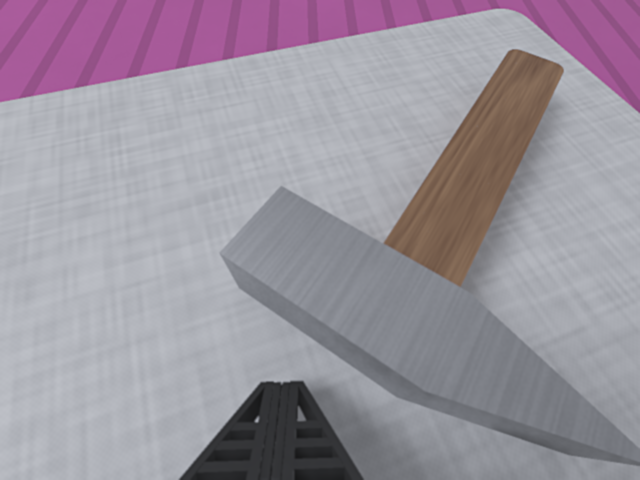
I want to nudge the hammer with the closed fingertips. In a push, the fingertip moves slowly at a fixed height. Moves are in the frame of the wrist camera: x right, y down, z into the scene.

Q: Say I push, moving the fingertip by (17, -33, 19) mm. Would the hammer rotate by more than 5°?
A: Yes.

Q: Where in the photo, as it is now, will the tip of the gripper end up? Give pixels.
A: (334, 277)

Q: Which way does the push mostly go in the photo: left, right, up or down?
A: up

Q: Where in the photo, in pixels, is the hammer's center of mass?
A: (385, 299)

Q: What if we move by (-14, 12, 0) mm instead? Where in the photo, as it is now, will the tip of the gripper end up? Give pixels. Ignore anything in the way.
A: (236, 427)
